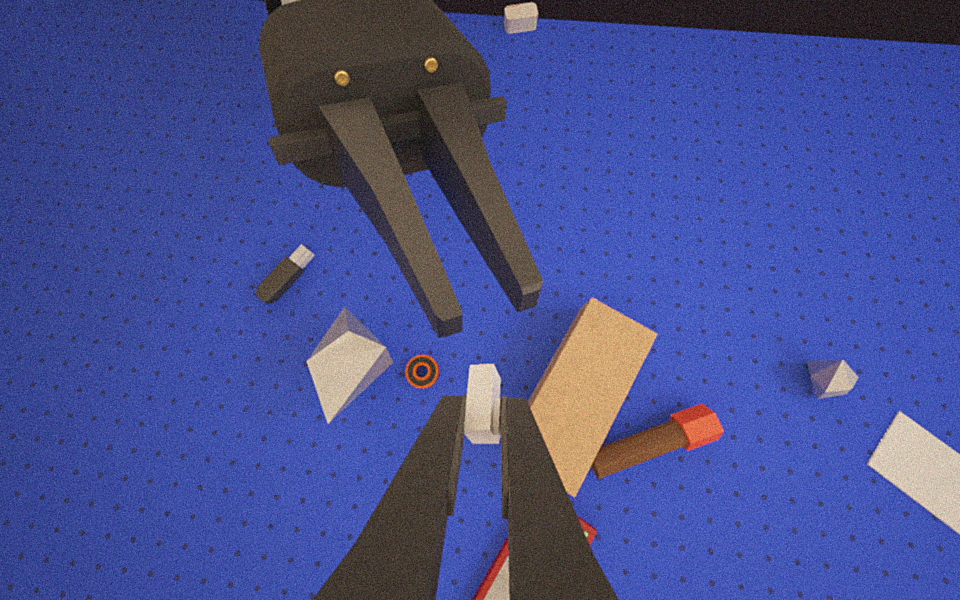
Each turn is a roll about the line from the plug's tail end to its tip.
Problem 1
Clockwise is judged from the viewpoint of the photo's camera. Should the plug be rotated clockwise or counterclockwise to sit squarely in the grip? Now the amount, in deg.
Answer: 14° clockwise
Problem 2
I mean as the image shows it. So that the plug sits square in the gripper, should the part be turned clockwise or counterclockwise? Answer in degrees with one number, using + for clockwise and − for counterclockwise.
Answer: 14
